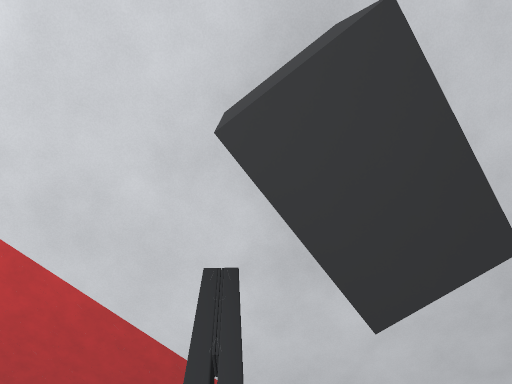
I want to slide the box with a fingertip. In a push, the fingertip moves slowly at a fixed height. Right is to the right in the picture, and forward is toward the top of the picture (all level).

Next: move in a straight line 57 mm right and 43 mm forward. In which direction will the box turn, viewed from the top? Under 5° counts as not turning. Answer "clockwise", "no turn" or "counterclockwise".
no turn

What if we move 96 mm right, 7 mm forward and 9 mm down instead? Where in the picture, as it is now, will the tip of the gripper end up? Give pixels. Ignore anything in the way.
(427, 251)
